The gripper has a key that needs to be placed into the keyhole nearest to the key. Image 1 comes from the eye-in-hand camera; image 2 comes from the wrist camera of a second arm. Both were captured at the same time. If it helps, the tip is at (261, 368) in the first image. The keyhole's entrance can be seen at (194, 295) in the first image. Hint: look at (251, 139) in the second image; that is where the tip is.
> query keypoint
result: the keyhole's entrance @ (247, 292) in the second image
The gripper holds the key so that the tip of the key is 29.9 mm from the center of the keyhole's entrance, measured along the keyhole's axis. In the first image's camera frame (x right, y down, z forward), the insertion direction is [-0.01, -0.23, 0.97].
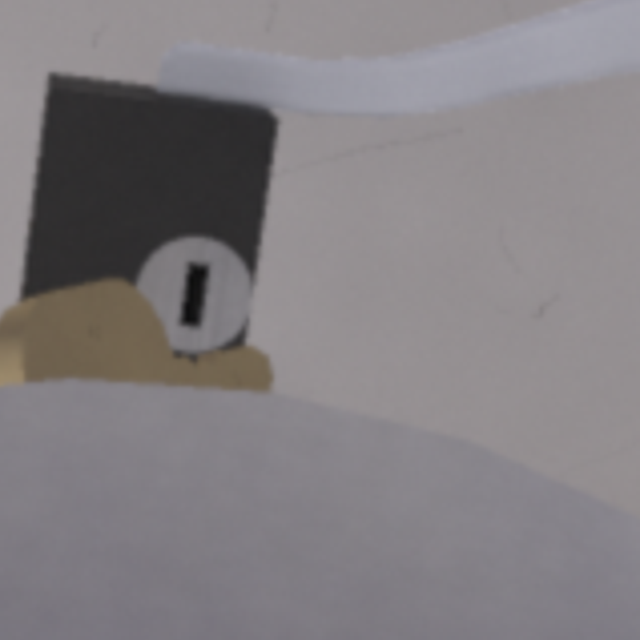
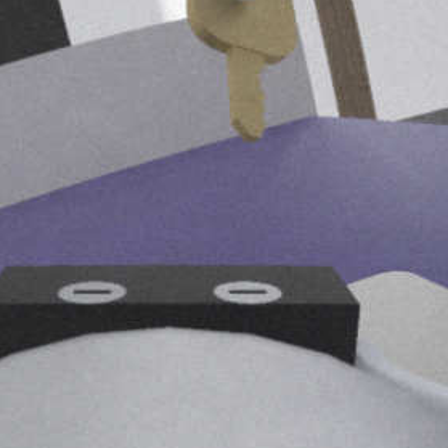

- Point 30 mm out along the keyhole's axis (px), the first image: (218, 358)
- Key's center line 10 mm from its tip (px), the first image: (212, 385)
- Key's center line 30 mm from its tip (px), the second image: (241, 3)
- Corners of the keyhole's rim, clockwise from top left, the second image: (228, 290), (265, 290), (267, 294), (229, 294)
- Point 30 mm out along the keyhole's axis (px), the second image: (252, 135)
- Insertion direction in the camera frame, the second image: [0.00, 0.94, 0.35]
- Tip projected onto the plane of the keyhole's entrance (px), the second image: (247, 299)
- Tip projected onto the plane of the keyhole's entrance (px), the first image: (231, 304)
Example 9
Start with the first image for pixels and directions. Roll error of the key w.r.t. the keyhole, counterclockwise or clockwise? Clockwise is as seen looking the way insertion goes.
Counterclockwise
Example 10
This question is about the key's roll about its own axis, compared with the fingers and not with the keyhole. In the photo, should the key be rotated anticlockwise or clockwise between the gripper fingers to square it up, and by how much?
It should be rotated 17° clockwise between the fingers.
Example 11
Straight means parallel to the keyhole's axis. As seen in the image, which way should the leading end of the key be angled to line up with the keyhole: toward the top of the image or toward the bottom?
top
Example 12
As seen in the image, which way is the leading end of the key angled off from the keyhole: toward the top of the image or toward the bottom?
bottom
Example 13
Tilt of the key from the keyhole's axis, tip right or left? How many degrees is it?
Right, 33°
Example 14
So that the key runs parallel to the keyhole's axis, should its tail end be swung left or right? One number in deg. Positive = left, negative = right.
-33
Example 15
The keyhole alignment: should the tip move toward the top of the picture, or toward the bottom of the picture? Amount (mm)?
Up, 1.1 mm
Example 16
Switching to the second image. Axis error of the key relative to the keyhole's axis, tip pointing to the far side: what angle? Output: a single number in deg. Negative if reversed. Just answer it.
-33
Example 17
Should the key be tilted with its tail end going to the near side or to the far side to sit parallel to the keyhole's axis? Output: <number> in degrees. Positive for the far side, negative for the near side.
-33
